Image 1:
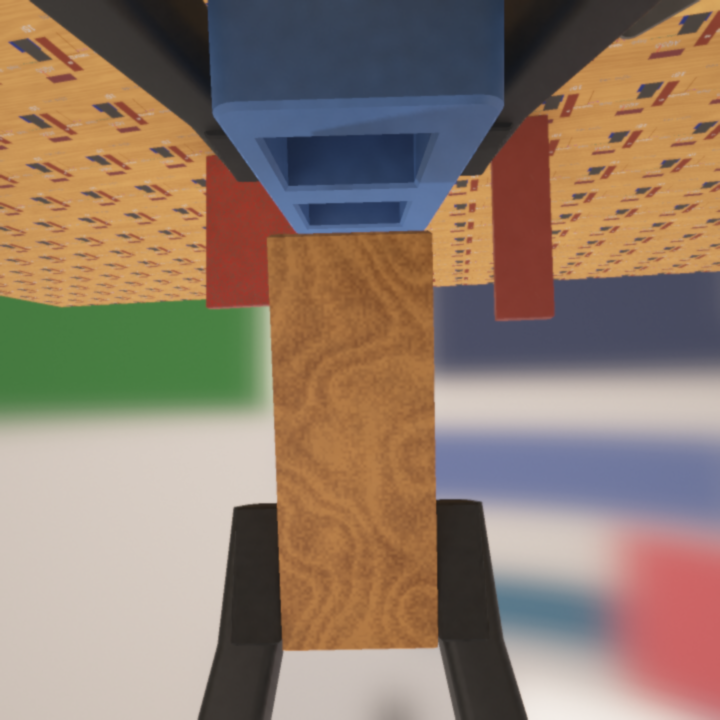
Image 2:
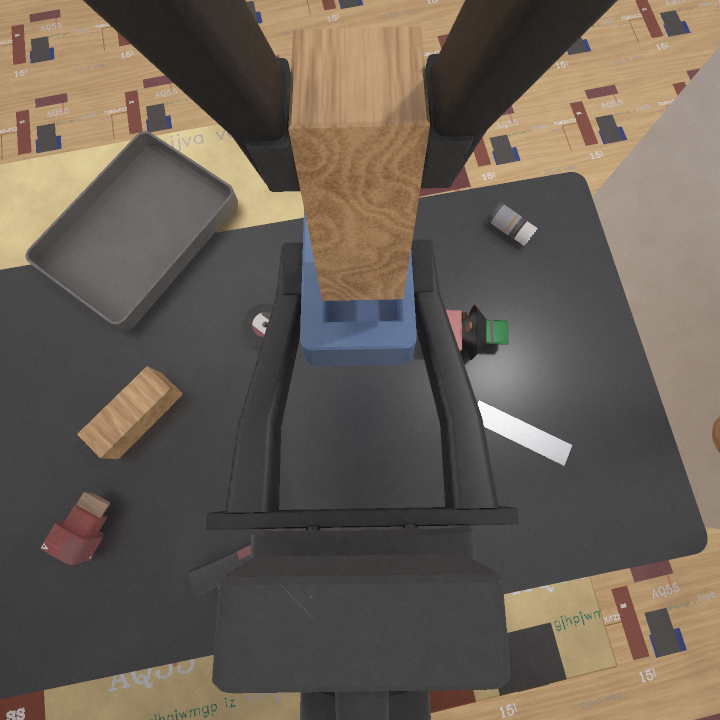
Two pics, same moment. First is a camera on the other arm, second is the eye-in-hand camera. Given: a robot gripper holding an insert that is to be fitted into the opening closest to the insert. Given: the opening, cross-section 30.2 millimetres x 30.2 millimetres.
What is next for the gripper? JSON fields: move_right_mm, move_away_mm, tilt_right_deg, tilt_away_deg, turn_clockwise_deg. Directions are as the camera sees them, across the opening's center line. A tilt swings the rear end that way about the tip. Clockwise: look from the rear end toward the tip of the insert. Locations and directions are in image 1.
{"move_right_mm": 0.0, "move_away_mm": 0.0, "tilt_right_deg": 0, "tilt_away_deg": 0, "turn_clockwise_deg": 0}
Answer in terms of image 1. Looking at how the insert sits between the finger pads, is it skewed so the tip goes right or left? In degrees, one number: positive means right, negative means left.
0.0
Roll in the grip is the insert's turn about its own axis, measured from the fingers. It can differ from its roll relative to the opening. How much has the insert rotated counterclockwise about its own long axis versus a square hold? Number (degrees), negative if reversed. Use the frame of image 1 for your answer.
0.0
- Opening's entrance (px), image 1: (349, 167)
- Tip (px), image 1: (351, 245)
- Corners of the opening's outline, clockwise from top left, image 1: (261, 140), (433, 135), (414, 186), (288, 190)
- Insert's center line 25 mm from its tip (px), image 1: (354, 364)
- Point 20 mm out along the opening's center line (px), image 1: (352, 264)
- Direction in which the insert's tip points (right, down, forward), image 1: [-0.02, -1.00, -0.07]
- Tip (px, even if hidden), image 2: (361, 265)
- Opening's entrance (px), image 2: (362, 286)
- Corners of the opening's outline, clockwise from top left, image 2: (326, 256), (397, 254), (400, 319), (325, 321)
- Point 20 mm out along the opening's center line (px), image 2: (361, 260)
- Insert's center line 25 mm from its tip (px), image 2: (361, 224)
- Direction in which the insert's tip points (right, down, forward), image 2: [0.01, 0.34, 0.94]
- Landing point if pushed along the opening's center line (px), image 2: (362, 286)
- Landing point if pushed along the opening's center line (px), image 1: (349, 167)
